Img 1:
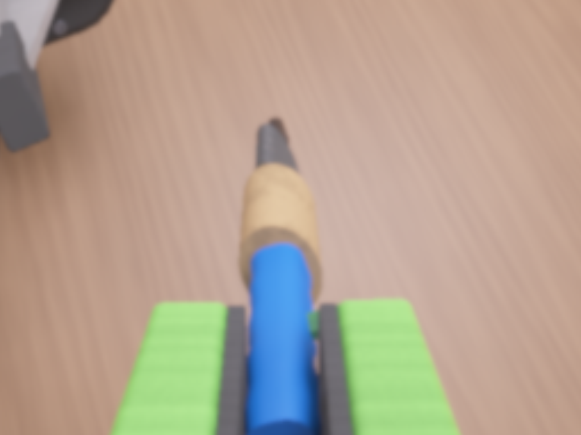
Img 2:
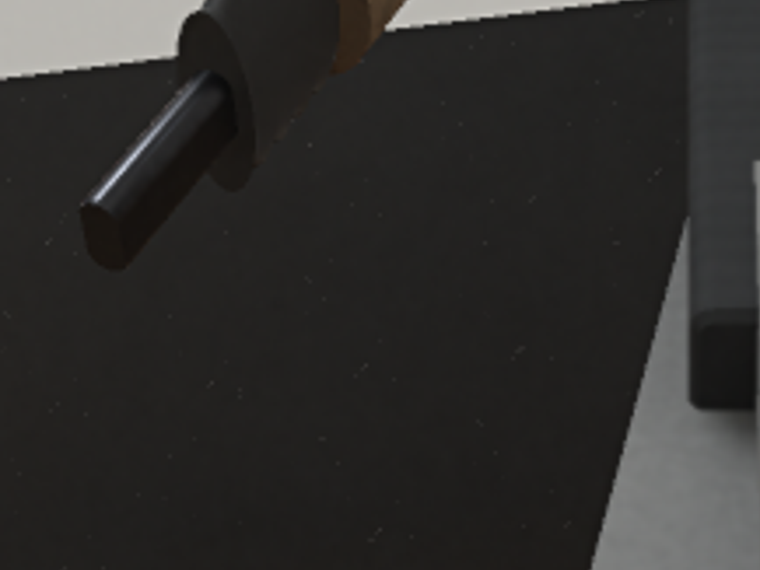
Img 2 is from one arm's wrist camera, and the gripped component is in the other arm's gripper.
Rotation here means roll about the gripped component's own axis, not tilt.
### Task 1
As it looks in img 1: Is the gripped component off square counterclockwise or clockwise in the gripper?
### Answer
Counterclockwise
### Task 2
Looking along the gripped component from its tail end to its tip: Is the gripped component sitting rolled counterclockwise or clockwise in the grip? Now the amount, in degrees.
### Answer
17.3° counterclockwise
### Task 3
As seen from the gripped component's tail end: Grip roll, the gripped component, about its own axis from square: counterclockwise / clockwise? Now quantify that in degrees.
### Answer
17.3° counterclockwise
